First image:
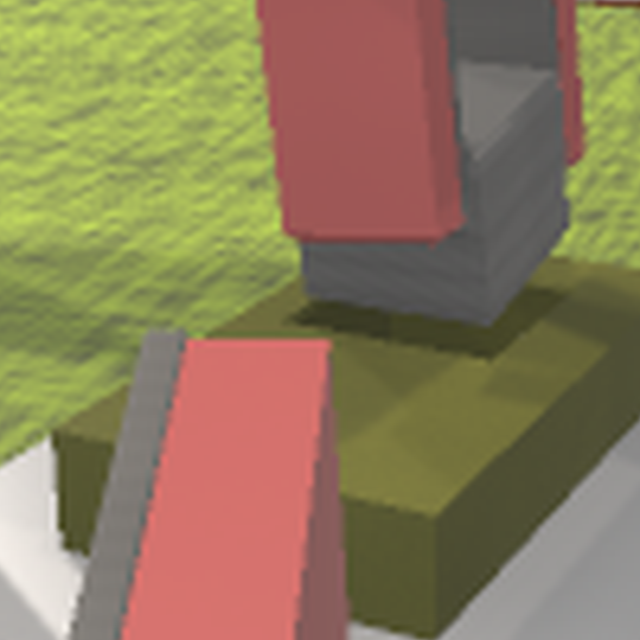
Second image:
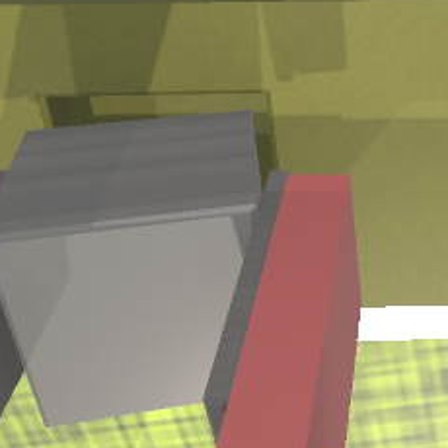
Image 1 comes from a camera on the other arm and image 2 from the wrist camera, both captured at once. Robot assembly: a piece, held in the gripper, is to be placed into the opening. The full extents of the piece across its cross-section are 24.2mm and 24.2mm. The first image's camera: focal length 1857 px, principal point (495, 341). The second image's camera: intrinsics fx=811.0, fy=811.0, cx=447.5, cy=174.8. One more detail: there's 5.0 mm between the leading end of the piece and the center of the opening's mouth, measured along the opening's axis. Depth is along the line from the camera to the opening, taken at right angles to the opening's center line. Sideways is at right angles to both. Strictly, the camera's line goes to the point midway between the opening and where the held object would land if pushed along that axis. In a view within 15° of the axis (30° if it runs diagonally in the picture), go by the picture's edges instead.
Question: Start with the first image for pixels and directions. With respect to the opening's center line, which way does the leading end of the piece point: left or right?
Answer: right

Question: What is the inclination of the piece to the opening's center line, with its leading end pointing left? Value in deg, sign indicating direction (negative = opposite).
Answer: -5

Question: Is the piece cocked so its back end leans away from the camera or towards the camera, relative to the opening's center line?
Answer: towards
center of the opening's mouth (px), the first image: (435, 303)
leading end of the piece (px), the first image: (440, 265)
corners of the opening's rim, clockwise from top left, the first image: (290, 320), (388, 256), (572, 287), (488, 357)
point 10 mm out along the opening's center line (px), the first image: (435, 225)
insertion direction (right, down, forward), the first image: [-0.02, 0.93, 0.37]
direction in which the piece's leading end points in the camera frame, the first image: [0.07, 0.85, 0.51]
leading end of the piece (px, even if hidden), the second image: (160, 207)
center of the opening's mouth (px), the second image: (172, 191)
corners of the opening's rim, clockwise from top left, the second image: (43, 99), (264, 95), (285, 271), (90, 276)
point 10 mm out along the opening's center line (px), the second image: (150, 235)
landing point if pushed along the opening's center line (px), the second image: (171, 186)
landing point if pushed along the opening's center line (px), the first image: (440, 304)
